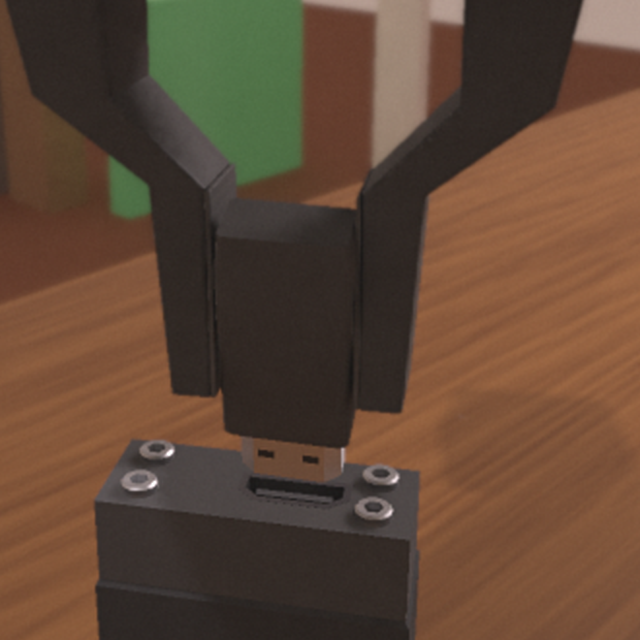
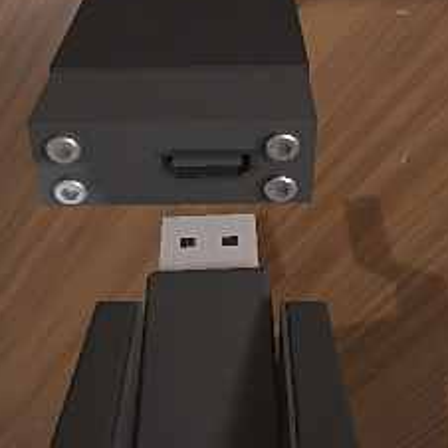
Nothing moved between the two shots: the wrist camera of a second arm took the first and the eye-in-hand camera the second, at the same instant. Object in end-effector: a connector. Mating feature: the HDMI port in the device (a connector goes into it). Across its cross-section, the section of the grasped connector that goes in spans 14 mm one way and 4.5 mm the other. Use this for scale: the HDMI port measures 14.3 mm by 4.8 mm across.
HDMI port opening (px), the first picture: (294, 491)
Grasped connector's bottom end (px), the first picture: (291, 467)
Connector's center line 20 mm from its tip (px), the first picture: (289, 357)
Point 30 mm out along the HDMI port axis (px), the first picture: (295, 302)
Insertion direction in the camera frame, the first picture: [0.01, 0.94, 0.34]
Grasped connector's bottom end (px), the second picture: (209, 221)
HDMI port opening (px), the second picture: (206, 166)
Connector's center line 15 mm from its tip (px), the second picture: (209, 329)
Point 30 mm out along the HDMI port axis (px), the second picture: (197, 357)
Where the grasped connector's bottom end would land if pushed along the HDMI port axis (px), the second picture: (210, 187)
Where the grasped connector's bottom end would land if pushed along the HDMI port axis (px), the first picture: (291, 509)
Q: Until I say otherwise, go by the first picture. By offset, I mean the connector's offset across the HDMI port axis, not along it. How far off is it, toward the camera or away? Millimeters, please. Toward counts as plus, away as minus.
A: +5 mm
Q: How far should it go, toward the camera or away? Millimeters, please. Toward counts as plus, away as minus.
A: -5 mm
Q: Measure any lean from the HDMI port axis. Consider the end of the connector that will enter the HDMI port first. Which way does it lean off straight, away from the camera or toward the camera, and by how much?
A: Away from the camera, 14°
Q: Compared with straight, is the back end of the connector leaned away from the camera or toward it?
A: Toward the camera
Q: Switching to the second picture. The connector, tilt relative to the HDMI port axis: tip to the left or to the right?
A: Left
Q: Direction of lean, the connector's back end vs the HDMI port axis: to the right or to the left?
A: Right
